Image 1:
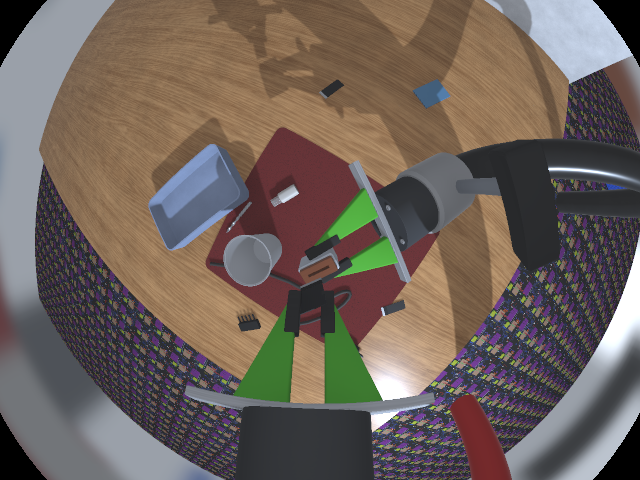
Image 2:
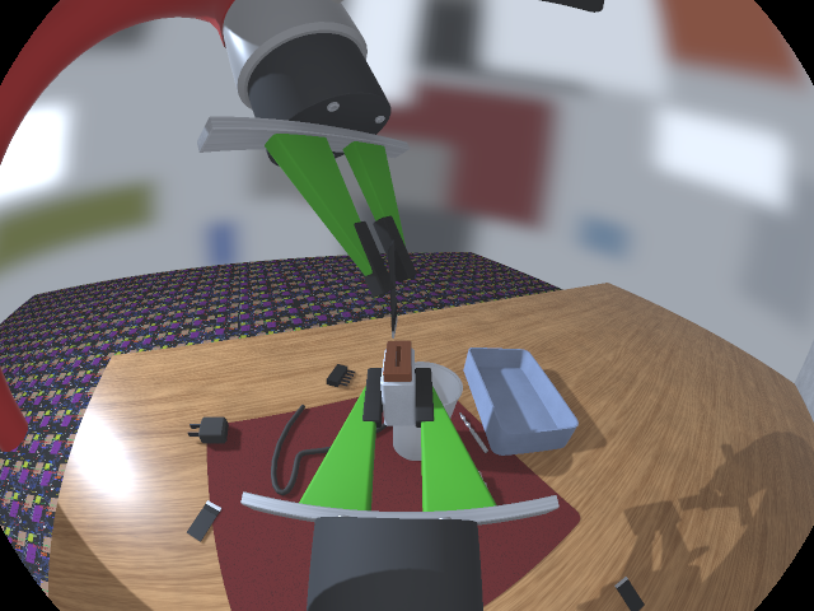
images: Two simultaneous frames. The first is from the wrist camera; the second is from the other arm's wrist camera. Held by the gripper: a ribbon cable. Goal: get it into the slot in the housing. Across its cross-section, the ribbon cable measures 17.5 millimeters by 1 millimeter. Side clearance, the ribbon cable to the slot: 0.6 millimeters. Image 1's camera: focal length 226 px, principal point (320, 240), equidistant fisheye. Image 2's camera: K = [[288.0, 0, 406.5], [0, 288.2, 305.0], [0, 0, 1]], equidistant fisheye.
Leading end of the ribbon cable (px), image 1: (311, 282)
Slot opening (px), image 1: (318, 271)
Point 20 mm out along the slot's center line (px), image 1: (318, 281)
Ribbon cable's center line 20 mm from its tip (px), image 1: (311, 293)
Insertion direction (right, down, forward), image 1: [0.01, -0.25, 0.97]
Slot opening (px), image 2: (398, 355)
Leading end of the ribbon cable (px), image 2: (395, 328)
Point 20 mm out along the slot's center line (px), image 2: (396, 318)
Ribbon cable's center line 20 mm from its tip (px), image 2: (393, 292)
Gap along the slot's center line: 11.3 mm
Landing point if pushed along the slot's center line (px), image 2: (395, 347)
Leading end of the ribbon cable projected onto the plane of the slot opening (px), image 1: (311, 276)
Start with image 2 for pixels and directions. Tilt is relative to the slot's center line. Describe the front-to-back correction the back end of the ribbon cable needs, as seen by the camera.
Leaning away from the camera
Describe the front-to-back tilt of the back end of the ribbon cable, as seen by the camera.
Leaning toward the camera
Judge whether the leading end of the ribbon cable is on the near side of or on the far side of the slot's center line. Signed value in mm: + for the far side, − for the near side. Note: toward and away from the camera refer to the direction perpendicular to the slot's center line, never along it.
7.3
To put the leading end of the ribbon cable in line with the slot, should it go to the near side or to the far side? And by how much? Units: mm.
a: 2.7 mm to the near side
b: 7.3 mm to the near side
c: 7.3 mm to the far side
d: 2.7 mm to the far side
b
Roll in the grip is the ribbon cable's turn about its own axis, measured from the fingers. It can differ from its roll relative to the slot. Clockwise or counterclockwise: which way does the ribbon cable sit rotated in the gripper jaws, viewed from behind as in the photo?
Counterclockwise
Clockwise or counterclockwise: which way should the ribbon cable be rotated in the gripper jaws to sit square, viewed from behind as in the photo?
Clockwise
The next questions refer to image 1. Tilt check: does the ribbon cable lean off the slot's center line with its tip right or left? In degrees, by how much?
4 degrees left
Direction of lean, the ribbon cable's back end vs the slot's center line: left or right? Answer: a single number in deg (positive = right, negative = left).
4
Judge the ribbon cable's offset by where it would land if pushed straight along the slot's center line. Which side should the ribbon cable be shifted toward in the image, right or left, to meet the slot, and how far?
Right, 5.3 mm
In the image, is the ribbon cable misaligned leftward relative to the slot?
Yes
